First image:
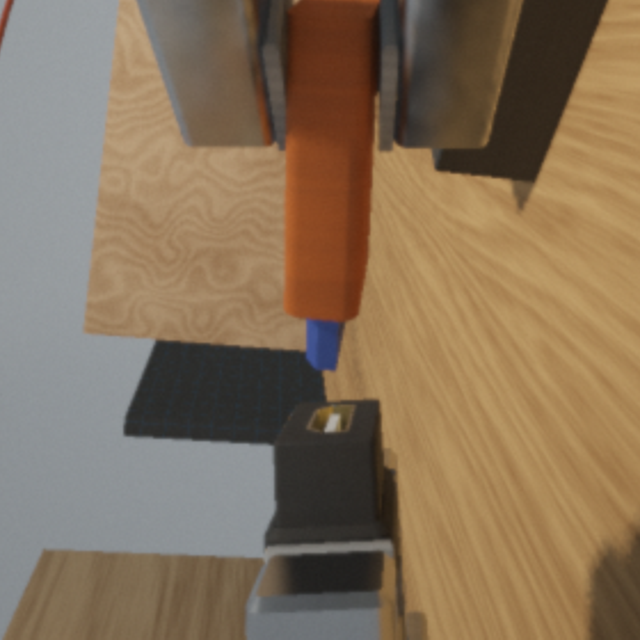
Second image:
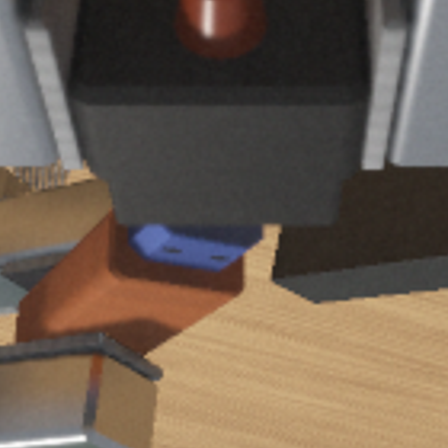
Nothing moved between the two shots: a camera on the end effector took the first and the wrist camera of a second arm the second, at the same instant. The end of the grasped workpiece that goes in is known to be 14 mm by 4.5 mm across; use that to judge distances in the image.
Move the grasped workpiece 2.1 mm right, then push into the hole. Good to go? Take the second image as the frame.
No. Tilt the grasped workpiece's back end 27° right and 10° toward the camera, pivoting on its tip. Roll it 3° counterclockwise, as seen from its back end. Then make that move, and guide it straight in.
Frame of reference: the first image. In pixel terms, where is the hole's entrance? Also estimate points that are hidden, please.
(331, 418)
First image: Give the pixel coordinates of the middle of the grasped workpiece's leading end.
(327, 339)
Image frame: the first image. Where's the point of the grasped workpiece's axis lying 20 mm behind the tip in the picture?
(330, 214)
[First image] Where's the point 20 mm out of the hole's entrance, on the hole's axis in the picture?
(325, 275)
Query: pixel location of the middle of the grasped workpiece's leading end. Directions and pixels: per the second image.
(212, 224)
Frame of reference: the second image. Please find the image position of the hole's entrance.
(228, 172)
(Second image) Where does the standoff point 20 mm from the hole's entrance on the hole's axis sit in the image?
(232, 261)
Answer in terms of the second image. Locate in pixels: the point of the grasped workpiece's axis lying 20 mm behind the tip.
(146, 276)
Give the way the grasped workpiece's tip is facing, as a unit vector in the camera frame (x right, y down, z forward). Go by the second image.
[0.47, -0.41, -0.78]
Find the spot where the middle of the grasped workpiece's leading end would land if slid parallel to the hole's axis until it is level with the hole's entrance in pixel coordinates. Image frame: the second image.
(208, 171)
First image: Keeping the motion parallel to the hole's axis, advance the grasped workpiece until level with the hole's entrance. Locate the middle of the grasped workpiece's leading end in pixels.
(330, 422)
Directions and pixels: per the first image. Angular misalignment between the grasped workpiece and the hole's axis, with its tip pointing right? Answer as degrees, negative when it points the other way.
-4
